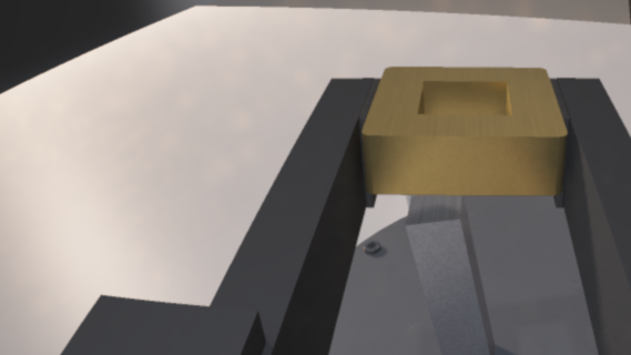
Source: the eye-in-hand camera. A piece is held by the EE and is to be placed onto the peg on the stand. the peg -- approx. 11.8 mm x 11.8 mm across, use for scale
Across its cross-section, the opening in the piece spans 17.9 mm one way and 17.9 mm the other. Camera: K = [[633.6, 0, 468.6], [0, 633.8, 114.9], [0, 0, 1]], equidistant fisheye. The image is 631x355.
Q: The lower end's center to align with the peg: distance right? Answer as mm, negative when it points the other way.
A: -8.8

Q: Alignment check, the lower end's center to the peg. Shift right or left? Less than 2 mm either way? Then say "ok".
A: Left

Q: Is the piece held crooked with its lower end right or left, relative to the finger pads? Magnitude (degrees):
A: 0 deg

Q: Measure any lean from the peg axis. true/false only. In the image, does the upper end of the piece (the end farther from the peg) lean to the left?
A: false

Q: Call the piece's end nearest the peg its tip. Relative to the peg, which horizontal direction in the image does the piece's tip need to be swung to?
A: Right

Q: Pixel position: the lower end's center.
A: (464, 151)

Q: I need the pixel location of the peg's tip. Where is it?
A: (434, 207)

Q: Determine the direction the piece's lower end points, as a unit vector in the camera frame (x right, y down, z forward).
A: [-0.01, 0.92, 0.40]

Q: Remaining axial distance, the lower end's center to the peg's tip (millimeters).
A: 12.3 mm

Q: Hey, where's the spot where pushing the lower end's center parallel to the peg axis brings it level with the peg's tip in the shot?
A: (474, 200)

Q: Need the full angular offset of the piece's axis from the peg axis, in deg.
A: 10 deg
